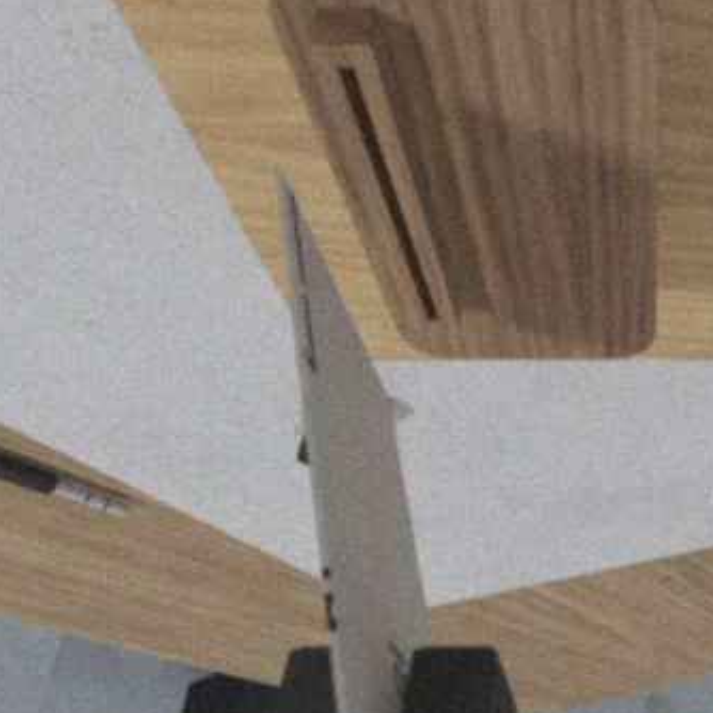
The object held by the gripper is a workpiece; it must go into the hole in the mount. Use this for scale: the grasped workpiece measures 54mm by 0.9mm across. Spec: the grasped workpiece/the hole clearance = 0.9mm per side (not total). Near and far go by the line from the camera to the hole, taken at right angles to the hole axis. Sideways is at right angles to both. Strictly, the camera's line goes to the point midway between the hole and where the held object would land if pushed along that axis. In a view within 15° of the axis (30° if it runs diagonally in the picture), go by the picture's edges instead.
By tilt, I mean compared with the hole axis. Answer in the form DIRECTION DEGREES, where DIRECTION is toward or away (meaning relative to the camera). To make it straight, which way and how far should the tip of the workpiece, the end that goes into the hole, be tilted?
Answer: toward 8

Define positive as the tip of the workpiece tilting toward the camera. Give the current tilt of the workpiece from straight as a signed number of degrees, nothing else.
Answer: -8

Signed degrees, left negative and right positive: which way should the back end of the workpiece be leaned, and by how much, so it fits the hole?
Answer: -14°
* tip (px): (341, 302)
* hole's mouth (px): (396, 215)
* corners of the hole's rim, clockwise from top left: (336, 67), (353, 67), (439, 320), (427, 320)
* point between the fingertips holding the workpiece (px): (413, 674)
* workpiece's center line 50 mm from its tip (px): (379, 548)
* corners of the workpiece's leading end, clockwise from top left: (277, 174), (283, 172), (387, 394), (383, 395)

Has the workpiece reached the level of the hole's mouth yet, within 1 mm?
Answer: no
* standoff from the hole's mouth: 21 mm
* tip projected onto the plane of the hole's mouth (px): (360, 214)
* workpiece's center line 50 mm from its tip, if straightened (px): (284, 562)
